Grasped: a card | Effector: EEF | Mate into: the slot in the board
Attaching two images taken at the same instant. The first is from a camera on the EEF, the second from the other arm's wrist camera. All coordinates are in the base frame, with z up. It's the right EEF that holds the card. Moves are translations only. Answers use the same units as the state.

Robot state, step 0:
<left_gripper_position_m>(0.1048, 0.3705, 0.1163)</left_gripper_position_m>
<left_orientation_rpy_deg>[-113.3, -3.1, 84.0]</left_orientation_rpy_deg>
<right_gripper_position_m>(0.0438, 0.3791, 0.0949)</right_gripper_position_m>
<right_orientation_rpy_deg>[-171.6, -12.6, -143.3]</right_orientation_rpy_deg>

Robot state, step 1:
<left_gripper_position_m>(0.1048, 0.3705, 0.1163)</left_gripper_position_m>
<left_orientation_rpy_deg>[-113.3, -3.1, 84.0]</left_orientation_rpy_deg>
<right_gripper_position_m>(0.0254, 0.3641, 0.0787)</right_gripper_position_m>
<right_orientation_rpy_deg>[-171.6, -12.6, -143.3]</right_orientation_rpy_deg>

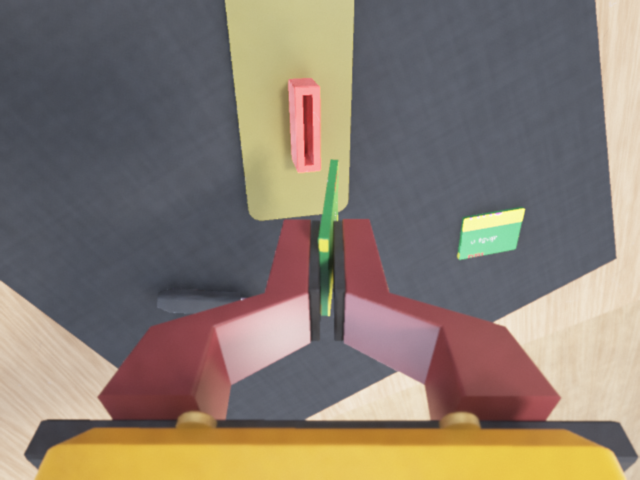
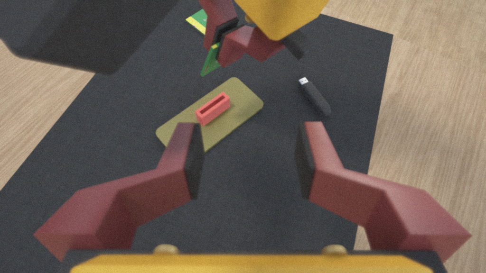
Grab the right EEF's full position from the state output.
(0.0254, 0.3641, 0.0787)
